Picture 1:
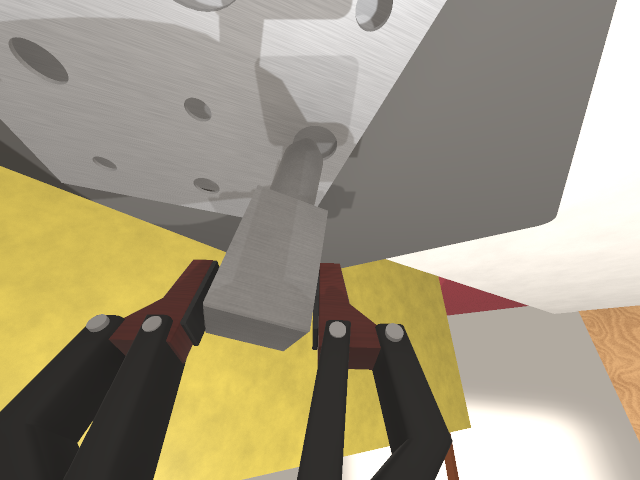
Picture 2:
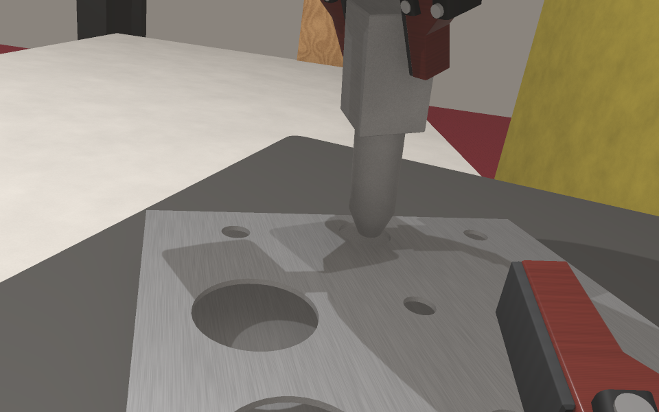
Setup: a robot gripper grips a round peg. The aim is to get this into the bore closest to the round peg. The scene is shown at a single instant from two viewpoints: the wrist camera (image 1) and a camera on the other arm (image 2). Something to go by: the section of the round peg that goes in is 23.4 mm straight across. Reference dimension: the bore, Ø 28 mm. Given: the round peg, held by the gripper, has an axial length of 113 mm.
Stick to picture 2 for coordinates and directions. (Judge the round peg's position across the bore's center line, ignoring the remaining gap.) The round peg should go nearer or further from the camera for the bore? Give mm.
Further, 4.6 mm.

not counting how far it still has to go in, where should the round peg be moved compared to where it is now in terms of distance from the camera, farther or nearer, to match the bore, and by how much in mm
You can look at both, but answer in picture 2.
farther, 4.6 mm

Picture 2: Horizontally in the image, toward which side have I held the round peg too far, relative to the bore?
The right.

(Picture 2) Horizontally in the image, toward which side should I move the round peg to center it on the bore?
The left.

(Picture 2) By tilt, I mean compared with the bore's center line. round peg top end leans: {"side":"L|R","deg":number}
{"side":"L","deg":4}

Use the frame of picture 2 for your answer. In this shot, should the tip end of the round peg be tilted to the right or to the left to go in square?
It should be tilted to the left.

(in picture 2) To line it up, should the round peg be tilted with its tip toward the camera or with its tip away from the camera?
Tilt it 13° with its tip toward the camera.

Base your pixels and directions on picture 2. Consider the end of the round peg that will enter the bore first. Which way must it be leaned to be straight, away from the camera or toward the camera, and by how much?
Toward the camera, 13°
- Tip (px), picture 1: x=307, y=148
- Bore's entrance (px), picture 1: x=315, y=145
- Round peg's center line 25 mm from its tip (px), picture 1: x=299, y=171
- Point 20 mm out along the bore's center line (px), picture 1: x=314, y=169
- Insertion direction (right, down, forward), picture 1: [0.03, -0.89, 0.45]
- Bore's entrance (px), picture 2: x=365, y=233
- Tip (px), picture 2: x=369, y=230
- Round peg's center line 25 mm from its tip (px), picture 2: x=373, y=189
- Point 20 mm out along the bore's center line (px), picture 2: x=371, y=199
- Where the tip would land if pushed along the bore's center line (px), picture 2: x=368, y=237
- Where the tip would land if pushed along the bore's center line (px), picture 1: x=307, y=143

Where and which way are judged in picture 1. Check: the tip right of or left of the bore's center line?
Left

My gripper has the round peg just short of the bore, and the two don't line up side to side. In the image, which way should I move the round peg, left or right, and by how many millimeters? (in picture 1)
Right, 4.9 mm

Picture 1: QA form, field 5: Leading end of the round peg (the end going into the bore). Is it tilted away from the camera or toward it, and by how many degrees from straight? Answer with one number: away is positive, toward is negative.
12°
